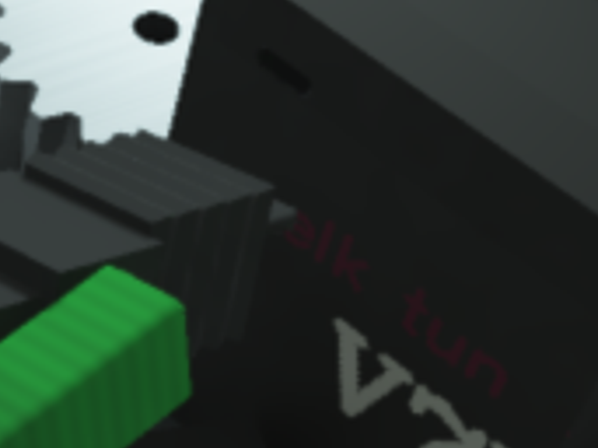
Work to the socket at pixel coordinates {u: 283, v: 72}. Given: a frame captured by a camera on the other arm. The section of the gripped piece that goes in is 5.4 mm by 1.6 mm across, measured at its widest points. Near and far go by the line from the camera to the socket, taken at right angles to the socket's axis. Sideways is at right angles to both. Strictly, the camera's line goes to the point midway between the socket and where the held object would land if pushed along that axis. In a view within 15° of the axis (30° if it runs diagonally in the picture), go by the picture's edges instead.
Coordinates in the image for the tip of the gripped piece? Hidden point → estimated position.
(278, 208)
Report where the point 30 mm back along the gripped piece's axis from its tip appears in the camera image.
(42, 275)
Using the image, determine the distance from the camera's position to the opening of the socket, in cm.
18.8 cm
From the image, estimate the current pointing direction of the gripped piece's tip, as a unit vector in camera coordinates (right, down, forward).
[0.75, -0.17, 0.64]
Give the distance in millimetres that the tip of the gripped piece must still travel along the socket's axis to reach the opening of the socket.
14 mm
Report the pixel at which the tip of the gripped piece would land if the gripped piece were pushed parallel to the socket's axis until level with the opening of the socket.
(379, 133)
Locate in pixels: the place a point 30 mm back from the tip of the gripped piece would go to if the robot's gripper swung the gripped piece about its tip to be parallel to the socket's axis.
(31, 391)
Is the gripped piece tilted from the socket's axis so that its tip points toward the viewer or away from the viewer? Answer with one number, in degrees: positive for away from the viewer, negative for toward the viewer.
17
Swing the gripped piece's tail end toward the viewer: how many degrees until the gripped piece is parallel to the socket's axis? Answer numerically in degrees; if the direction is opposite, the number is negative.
-17
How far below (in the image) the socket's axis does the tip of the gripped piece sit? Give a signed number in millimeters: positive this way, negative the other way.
10
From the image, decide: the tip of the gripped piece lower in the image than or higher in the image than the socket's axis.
Lower
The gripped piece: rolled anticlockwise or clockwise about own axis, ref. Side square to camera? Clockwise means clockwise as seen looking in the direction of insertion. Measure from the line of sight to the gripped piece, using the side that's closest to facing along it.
Clockwise
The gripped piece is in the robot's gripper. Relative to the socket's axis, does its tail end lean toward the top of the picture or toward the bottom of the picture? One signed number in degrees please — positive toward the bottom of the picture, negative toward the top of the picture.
-13
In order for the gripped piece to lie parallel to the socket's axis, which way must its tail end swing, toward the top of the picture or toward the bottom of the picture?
Down
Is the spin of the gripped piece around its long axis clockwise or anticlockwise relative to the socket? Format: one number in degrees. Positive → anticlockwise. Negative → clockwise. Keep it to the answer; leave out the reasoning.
17
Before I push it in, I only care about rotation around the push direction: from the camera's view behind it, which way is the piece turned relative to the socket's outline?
Counterclockwise
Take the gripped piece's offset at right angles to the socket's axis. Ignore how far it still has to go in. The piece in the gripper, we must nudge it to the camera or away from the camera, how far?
Away from the camera, 5 mm.
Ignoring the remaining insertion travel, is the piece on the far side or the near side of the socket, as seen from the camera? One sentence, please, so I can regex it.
It is on the near side.
